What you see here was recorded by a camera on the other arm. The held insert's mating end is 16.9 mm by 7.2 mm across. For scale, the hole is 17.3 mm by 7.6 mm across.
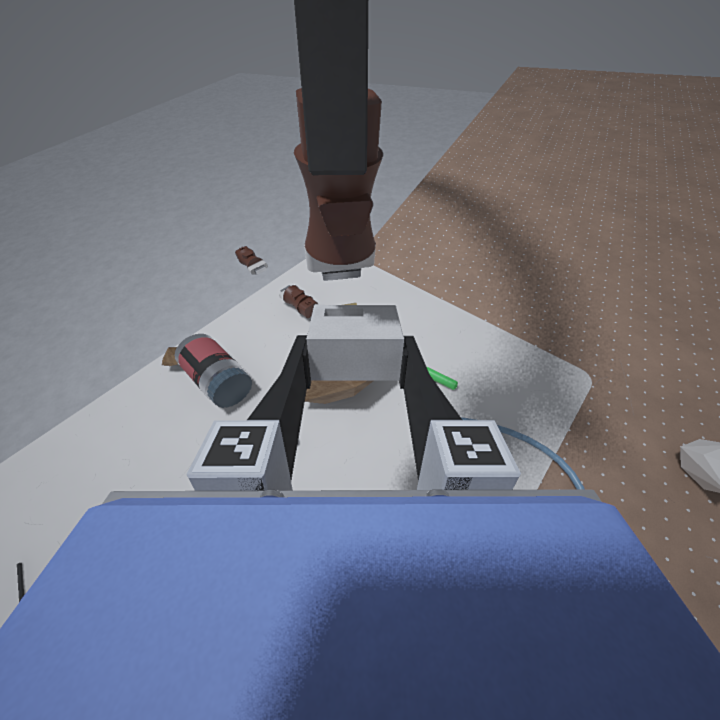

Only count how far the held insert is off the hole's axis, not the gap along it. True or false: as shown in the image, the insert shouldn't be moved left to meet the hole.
True
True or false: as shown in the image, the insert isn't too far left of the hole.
False
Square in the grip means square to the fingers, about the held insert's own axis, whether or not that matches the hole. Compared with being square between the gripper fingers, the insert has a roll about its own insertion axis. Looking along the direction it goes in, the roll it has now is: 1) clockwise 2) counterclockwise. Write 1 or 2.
2
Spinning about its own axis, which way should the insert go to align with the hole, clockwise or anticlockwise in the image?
It should go clockwise.
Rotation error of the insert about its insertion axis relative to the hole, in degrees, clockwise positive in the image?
-11
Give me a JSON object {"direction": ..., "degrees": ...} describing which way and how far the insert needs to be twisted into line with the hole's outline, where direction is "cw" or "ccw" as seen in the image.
{"direction": "cw", "degrees": 11}
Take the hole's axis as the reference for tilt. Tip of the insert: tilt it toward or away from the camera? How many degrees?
Toward, 16°
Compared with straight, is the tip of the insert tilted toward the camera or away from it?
The tip is tilted 16° away from the camera.
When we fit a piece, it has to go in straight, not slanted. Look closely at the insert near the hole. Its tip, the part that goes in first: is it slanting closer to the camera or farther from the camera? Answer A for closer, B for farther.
B
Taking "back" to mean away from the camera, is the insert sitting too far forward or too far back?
too far back
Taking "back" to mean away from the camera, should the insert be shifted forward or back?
forward
